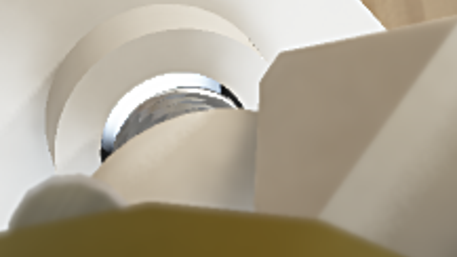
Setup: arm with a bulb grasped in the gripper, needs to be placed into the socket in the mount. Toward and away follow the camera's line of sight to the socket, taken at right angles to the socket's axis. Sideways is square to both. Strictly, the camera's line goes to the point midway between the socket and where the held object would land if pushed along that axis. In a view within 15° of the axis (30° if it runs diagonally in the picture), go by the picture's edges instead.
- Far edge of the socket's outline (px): (209, 207)
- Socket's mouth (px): (177, 147)
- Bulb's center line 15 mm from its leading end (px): (200, 200)
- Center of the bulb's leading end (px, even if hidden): (183, 154)
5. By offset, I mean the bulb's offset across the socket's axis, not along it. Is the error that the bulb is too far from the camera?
No
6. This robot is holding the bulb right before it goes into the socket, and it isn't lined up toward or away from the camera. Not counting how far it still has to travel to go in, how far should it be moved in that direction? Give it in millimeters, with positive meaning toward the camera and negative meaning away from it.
-1 mm
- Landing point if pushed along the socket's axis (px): (175, 137)
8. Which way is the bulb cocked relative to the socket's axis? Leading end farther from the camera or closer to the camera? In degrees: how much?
Farther, 5°
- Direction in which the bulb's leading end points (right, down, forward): [-0.11, -0.37, 0.92]
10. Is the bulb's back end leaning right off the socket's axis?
No
